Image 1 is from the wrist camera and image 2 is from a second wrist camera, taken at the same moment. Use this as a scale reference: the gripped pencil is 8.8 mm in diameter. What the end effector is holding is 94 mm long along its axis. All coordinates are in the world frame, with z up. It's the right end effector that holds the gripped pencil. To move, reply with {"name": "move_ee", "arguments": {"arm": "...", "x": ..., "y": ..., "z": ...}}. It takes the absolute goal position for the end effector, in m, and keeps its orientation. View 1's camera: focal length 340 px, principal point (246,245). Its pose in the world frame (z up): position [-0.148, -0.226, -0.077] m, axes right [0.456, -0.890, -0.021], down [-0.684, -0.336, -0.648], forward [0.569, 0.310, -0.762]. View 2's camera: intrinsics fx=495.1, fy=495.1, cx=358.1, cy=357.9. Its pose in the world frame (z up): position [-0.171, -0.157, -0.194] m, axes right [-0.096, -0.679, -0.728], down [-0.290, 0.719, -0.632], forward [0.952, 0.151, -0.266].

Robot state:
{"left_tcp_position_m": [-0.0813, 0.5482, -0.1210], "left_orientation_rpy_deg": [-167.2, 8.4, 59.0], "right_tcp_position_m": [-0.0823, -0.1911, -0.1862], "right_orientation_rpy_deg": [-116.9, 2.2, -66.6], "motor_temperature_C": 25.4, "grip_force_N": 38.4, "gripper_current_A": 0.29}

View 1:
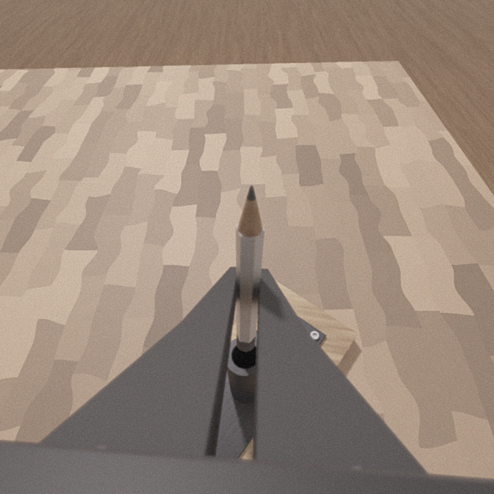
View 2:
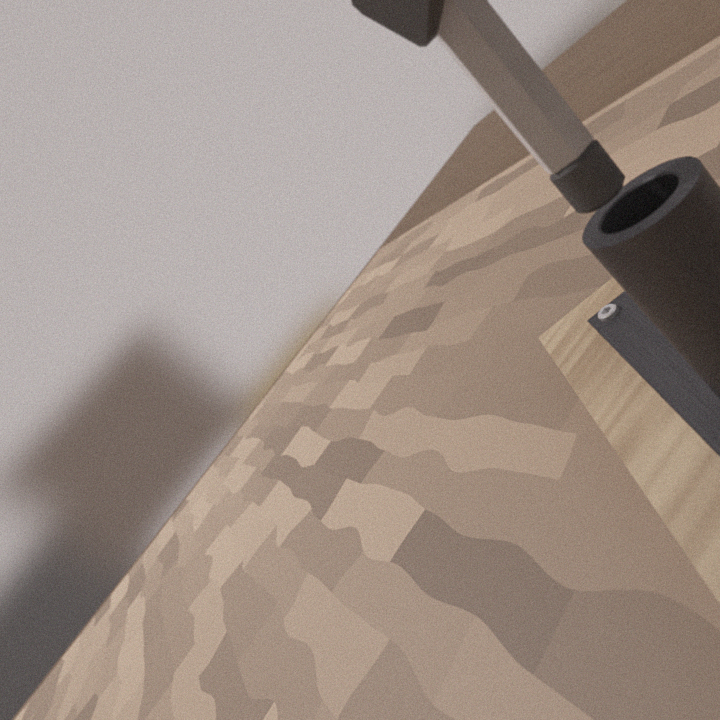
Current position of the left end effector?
[-0.0813, 0.5482, -0.1210]
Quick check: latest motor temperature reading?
25.4 C
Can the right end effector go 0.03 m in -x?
{"name": "move_ee", "arguments": {"arm": "right", "x": -0.1123, "y": -0.1911, "z": -0.1862}}
